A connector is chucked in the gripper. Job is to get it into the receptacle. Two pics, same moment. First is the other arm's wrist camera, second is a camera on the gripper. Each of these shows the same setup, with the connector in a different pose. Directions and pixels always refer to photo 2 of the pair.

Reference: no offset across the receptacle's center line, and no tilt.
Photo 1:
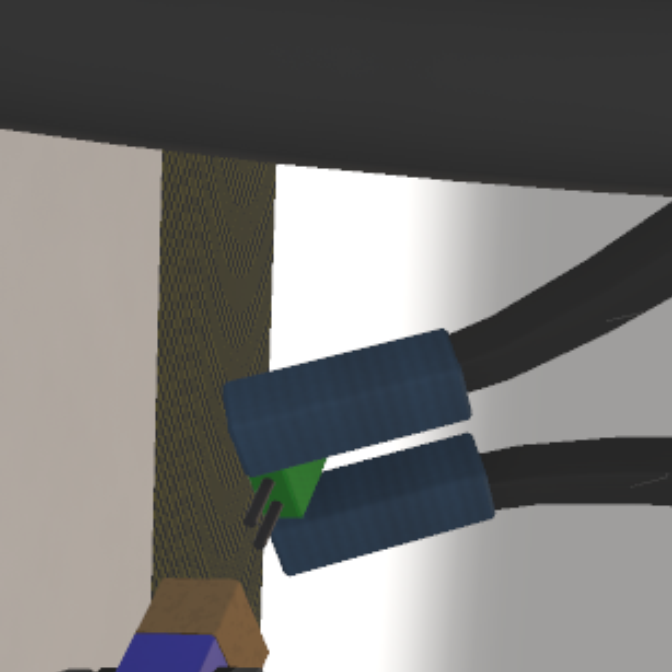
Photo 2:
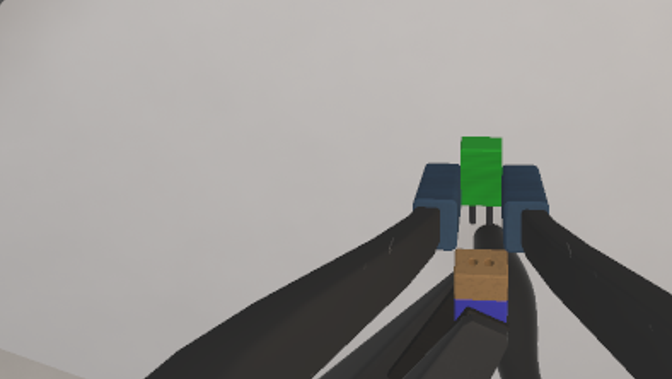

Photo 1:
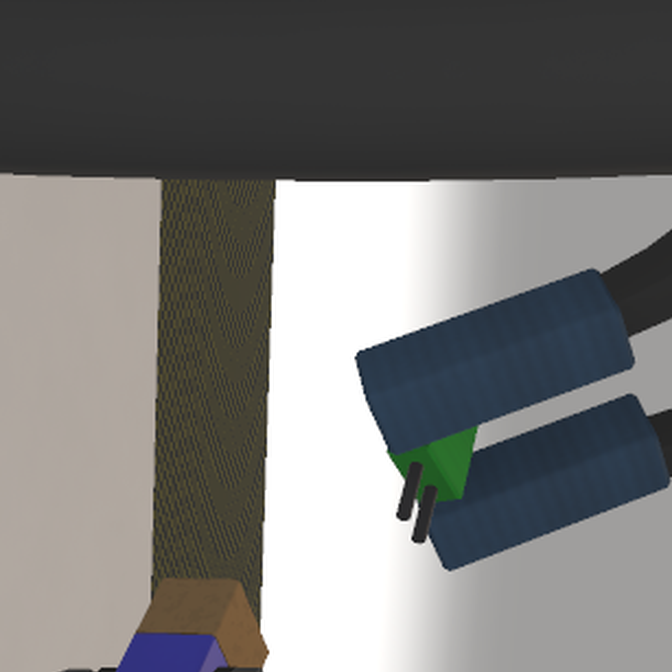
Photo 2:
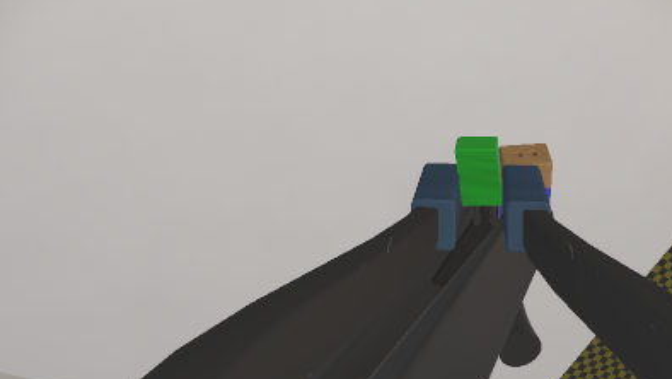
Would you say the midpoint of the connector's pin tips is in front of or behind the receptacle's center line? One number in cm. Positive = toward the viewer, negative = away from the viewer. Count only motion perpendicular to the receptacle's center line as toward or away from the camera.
2.4
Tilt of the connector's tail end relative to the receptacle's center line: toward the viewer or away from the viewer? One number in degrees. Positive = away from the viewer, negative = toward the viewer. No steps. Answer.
0
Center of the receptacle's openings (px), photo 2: (525, 153)
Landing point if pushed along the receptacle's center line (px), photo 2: (485, 225)

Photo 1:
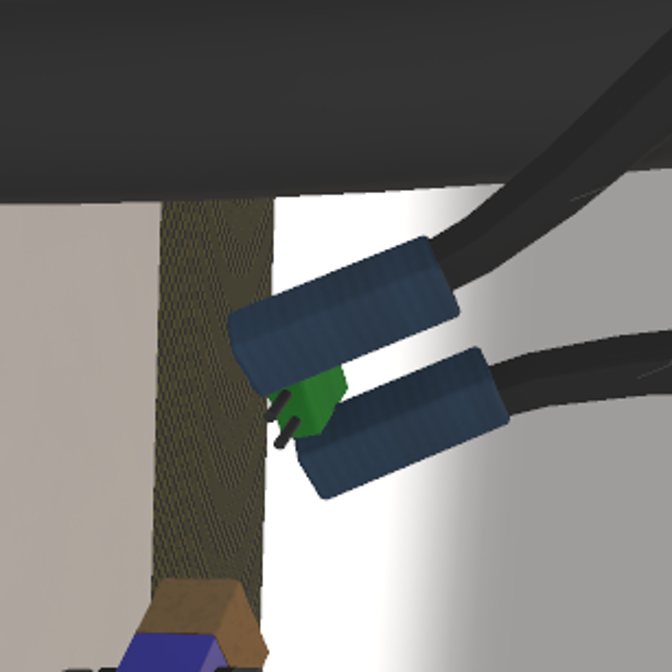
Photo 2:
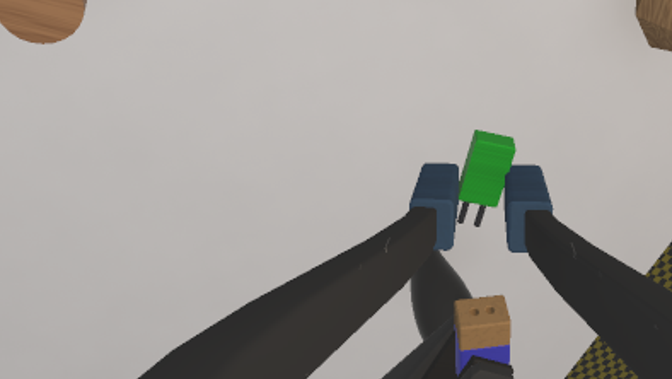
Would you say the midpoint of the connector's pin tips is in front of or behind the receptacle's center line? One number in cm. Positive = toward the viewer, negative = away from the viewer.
-0.1
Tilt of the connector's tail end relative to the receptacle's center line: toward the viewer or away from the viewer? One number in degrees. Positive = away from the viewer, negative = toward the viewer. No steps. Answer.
8
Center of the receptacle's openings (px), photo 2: (482, 310)
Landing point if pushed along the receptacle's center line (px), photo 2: (469, 306)

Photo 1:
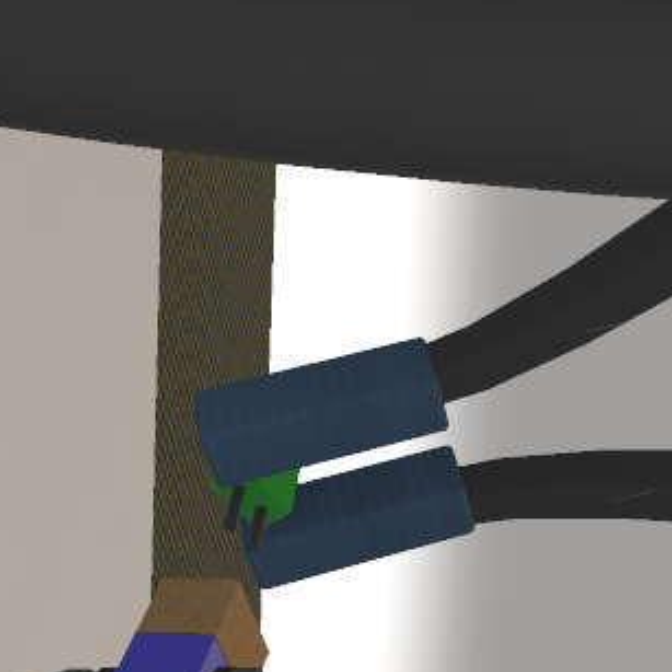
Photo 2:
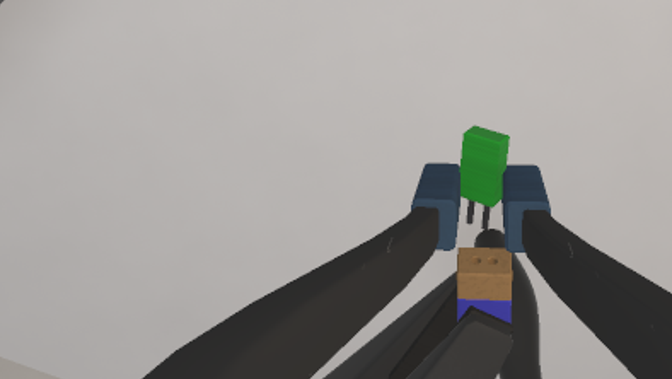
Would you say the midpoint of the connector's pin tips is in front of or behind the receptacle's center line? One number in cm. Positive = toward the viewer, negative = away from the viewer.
0.0
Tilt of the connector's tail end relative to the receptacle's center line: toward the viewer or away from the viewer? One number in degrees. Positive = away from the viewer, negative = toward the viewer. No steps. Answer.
12
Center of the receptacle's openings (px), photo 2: (484, 260)
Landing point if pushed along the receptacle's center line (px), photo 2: (477, 259)

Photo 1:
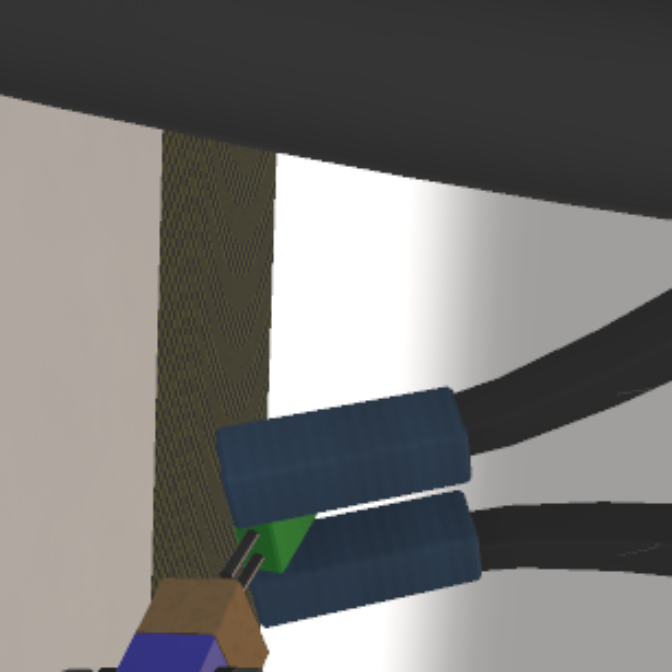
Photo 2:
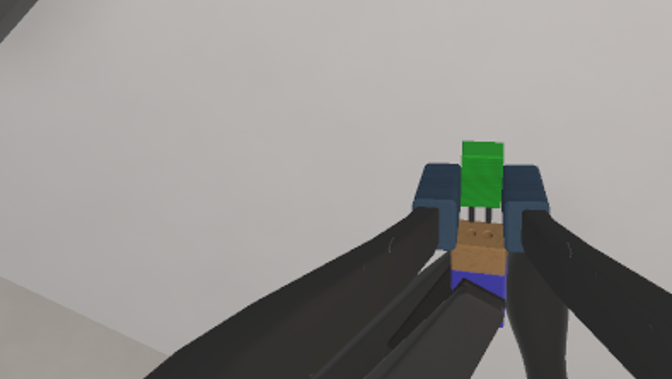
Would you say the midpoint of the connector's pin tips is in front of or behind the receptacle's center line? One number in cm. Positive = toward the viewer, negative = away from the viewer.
0.0
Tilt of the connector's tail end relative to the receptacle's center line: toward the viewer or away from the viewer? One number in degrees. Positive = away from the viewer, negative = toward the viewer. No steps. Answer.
-6
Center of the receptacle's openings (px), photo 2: (479, 233)
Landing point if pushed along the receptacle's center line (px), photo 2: (479, 233)
